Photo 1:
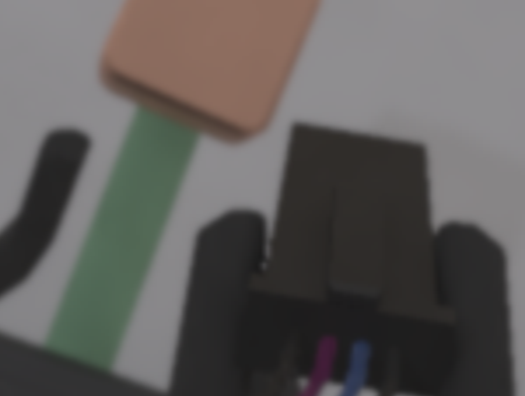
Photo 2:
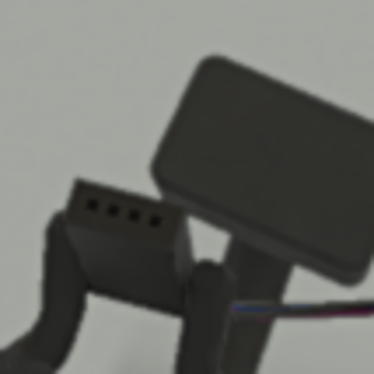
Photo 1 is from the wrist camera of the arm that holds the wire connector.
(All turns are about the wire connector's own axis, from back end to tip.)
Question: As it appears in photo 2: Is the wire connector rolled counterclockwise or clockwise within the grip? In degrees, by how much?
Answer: Counterclockwise, 7°
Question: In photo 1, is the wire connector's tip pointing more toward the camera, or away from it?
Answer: Away
